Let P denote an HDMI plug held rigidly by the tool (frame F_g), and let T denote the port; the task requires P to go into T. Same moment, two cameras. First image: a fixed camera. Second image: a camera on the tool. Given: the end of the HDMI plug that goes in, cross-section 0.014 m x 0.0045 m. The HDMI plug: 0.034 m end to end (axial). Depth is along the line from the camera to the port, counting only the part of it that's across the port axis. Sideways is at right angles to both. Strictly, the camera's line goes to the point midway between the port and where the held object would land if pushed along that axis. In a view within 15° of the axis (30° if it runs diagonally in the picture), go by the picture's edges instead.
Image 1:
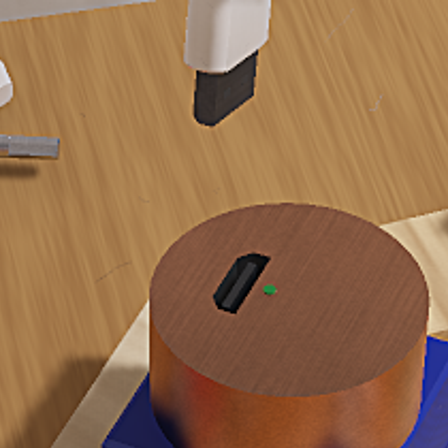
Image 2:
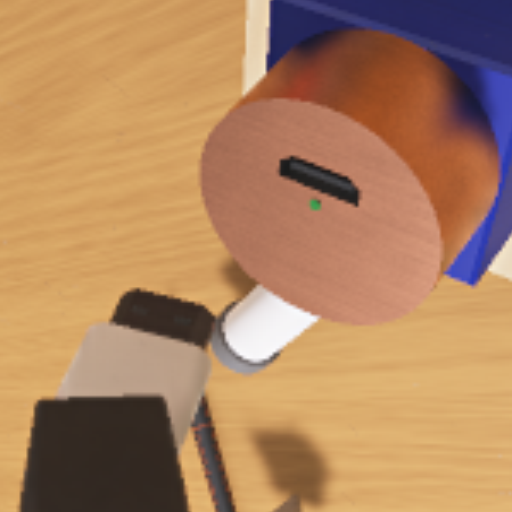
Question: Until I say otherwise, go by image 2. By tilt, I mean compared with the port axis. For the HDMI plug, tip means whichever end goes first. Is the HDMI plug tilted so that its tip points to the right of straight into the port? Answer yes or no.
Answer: no
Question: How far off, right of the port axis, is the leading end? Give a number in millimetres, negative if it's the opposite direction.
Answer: -4
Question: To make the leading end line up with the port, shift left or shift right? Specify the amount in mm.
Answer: 4 mm right
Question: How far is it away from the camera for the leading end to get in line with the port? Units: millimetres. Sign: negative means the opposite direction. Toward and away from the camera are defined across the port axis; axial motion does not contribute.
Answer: 0
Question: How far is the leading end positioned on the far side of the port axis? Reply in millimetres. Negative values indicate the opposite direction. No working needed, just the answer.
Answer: 0
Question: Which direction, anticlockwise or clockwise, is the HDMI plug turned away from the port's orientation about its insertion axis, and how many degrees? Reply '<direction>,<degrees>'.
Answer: clockwise,3
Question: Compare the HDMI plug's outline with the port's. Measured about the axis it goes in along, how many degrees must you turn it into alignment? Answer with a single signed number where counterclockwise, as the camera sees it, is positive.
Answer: +3 degrees
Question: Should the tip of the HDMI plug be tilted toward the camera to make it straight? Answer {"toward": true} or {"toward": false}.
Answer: {"toward": true}
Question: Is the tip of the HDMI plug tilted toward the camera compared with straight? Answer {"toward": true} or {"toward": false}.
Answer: {"toward": false}
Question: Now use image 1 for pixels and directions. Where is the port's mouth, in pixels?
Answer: [239, 281]
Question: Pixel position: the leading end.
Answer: [220, 109]
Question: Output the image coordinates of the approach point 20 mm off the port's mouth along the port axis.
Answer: [241, 187]
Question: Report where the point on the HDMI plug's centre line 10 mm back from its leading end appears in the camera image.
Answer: [226, 46]
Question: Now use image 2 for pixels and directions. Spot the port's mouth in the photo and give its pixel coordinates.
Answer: [319, 178]
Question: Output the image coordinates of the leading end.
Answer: [169, 306]
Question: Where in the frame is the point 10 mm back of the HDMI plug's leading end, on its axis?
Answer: [147, 354]
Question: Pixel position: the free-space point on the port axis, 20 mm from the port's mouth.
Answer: [253, 253]
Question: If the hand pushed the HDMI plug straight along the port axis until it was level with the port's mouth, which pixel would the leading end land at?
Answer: [300, 160]
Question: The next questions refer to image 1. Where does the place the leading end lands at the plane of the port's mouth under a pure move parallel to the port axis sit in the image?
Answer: [217, 291]
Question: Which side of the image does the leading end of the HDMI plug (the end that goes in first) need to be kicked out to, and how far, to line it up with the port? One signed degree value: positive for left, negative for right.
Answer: -4°
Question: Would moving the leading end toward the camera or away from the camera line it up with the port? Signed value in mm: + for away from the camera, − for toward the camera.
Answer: 2
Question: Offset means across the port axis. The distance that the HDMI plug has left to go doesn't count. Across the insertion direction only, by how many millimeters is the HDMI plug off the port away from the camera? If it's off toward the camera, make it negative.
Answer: -2 mm
